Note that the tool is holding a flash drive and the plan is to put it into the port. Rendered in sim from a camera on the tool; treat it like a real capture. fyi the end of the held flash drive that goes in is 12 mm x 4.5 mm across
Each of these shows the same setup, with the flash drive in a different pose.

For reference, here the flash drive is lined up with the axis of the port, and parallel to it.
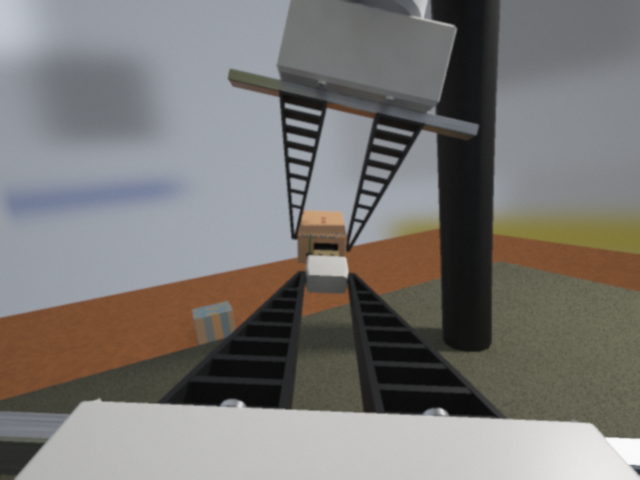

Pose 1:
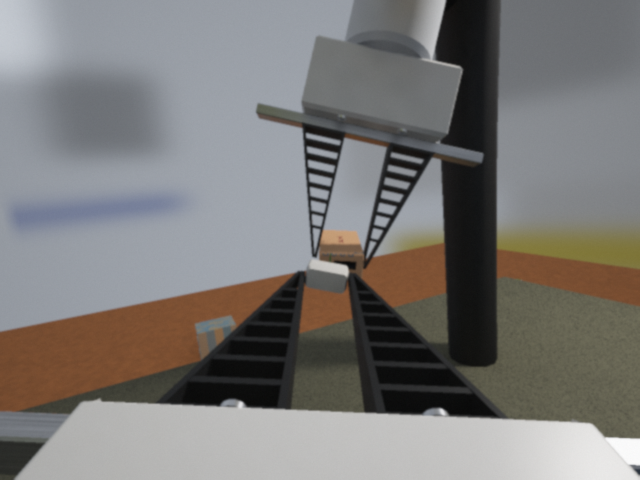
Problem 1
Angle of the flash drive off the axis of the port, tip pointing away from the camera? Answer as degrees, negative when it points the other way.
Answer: 11
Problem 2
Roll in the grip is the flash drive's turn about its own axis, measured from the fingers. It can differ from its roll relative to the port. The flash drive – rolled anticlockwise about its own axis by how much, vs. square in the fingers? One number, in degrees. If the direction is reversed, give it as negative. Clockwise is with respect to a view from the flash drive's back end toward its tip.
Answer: -8
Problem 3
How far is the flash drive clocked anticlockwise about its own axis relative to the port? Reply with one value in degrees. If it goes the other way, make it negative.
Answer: -8
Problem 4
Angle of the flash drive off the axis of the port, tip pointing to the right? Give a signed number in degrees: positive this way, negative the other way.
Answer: 1
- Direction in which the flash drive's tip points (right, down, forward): [0.06, -0.11, 0.99]

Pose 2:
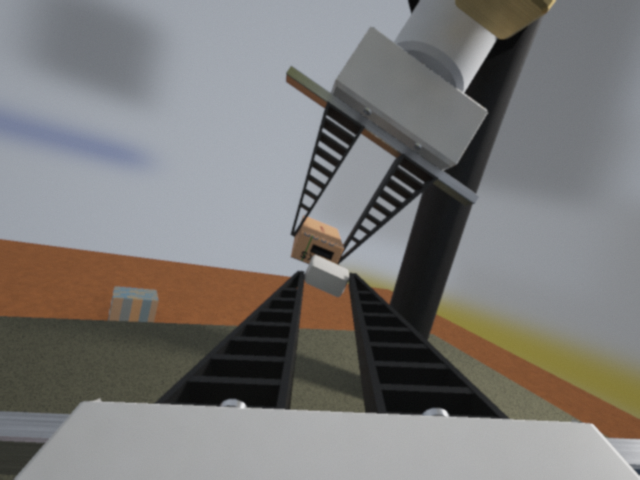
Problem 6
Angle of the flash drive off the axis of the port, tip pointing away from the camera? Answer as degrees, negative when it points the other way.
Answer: 7
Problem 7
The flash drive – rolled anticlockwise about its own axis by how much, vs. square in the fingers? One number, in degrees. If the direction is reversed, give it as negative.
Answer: -22
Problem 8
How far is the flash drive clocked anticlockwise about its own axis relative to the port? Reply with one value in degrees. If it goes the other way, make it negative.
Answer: -1
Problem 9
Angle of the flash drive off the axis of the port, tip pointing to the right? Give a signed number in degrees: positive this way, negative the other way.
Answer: 4
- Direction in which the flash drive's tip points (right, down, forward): [0.07, -0.14, 0.99]

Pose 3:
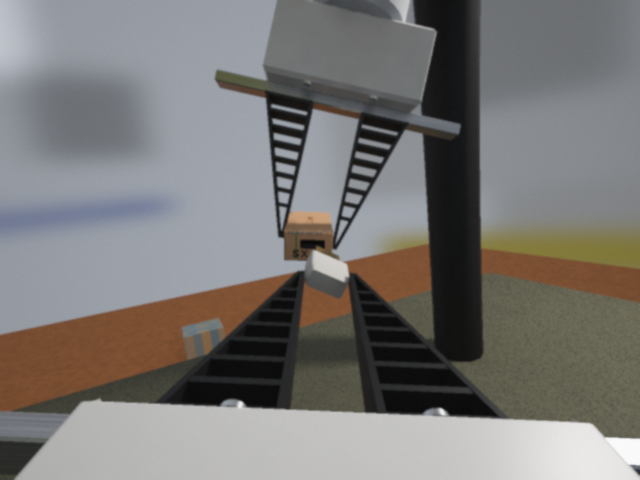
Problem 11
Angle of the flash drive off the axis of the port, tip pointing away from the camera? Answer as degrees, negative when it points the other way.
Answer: -3
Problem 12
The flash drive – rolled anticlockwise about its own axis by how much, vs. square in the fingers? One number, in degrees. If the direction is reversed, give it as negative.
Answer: -22
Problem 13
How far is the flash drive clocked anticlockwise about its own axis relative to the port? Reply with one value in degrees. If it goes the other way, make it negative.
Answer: -22
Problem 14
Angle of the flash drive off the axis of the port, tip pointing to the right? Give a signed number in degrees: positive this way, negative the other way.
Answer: 2
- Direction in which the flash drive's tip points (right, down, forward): [0.02, -0.33, 0.94]

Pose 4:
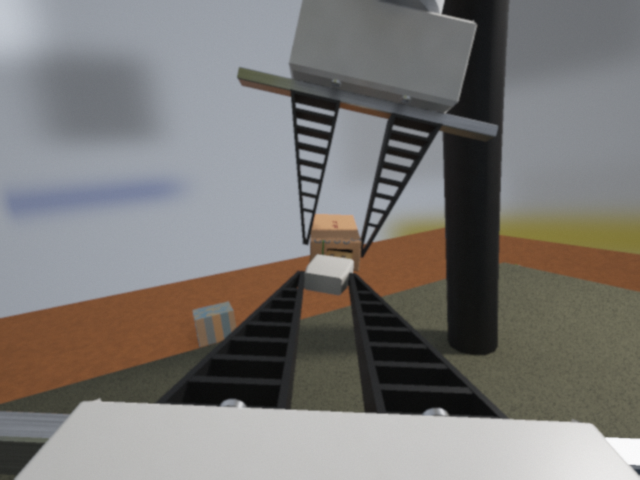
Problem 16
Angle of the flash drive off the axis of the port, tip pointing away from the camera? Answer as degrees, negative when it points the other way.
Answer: 3
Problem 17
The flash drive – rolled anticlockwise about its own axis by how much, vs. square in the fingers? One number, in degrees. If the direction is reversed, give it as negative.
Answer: 0
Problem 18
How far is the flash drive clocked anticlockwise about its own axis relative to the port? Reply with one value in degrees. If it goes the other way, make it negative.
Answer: 0
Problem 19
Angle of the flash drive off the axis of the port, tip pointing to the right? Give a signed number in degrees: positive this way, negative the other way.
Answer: 15
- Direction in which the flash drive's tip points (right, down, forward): [0.29, -0.31, 0.91]

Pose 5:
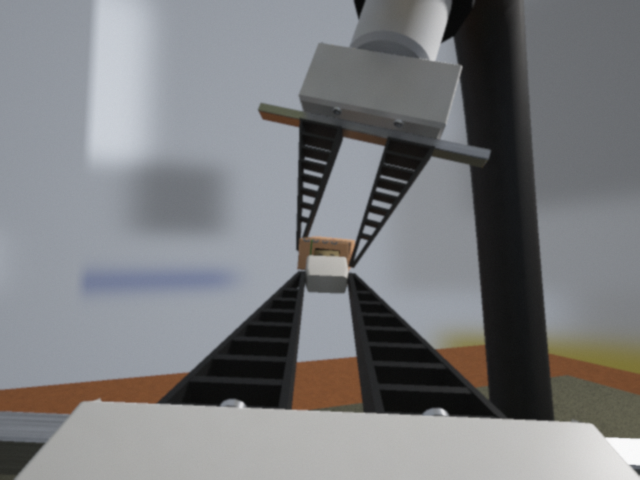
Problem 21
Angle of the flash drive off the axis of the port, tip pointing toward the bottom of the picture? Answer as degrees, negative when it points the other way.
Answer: -17
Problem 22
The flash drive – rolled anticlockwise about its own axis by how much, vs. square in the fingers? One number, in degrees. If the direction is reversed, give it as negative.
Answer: 0
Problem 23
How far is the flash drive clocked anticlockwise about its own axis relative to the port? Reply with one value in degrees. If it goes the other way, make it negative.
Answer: 2
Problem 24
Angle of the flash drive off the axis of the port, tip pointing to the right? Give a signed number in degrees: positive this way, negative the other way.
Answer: -8
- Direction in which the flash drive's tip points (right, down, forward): [0.02, -0.33, 0.94]

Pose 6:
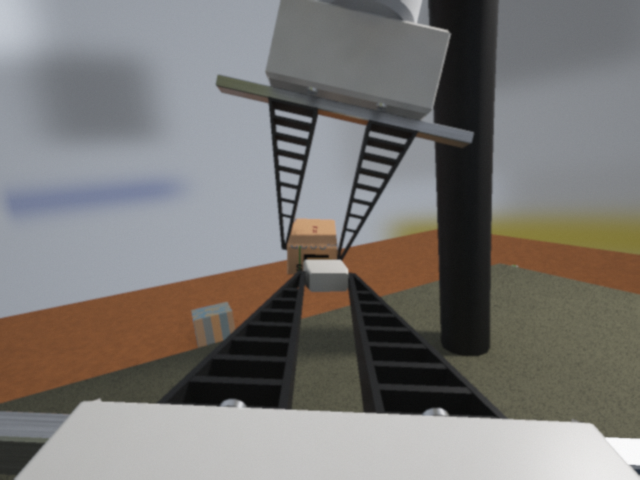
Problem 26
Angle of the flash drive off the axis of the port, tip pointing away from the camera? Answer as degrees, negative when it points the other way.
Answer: 9
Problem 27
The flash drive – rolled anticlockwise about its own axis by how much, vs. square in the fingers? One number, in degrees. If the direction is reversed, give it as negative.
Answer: 1
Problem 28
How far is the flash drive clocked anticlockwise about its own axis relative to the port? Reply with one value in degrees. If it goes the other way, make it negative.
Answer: 0
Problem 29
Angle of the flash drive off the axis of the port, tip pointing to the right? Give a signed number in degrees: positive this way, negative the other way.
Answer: -7
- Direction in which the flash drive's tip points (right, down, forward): [-0.11, -0.19, 0.98]

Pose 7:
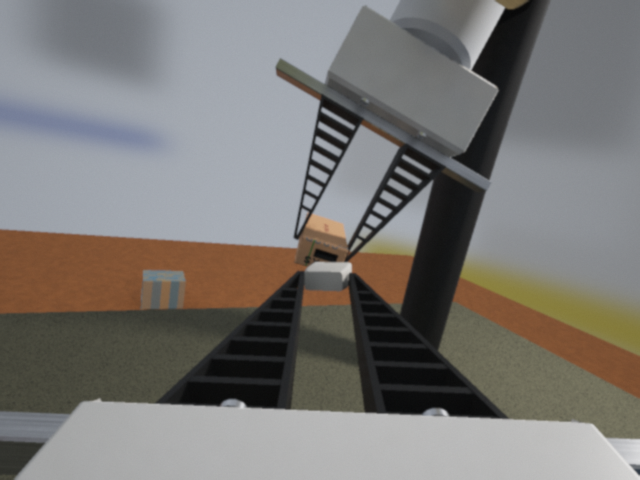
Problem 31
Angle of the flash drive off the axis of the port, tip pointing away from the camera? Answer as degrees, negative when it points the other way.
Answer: 14
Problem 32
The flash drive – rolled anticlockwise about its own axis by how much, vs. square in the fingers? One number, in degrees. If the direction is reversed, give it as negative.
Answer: 4
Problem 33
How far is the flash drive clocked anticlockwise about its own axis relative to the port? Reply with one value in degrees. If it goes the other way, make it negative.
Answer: 22
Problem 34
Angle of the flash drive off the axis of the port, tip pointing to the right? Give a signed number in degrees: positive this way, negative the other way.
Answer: 12
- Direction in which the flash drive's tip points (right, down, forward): [0.24, -0.10, 0.97]
